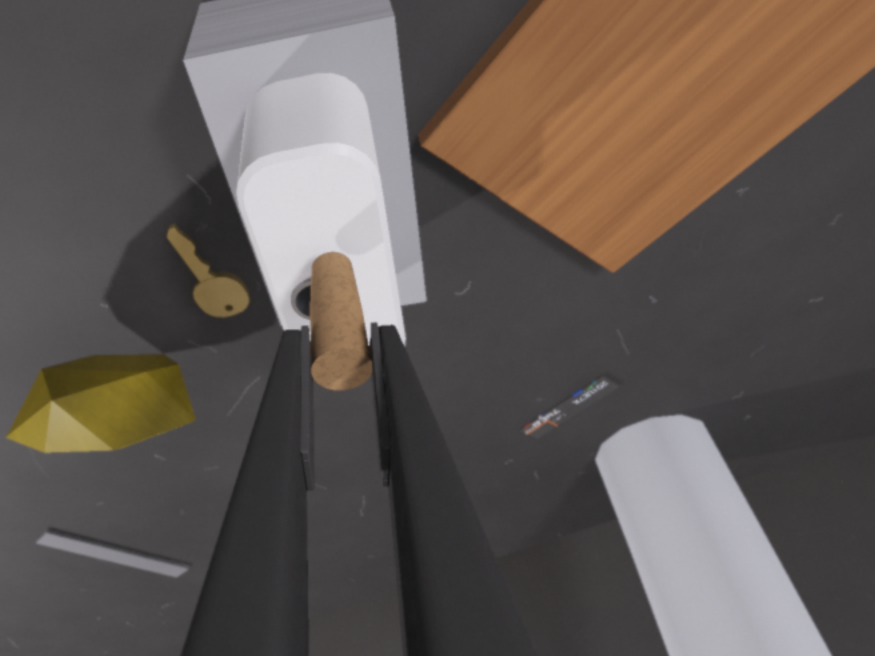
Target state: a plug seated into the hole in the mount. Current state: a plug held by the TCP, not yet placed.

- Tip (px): (332, 268)
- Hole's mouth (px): (318, 301)
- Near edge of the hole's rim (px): (317, 283)
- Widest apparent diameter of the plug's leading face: 41 px
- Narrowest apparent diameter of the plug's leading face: 33 px
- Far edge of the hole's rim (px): (319, 318)
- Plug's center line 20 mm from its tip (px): (337, 321)
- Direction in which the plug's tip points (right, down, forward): [-0.08, -0.70, 0.71]
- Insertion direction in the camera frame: [-0.06, -0.72, 0.69]
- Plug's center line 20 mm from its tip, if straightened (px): (335, 323)
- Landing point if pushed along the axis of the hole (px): (331, 260)
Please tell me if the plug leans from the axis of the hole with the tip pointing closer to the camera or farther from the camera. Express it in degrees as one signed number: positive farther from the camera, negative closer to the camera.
1.8
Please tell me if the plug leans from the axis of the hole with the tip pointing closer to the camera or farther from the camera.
Farther
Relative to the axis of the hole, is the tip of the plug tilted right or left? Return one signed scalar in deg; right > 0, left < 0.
-1.1
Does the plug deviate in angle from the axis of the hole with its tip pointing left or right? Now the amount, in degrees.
1.1° left
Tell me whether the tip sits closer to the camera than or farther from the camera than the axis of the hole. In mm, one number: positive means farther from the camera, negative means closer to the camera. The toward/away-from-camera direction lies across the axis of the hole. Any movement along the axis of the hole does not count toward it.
-14
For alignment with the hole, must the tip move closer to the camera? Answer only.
No
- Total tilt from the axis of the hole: 2.1°
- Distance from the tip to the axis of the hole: 15 mm
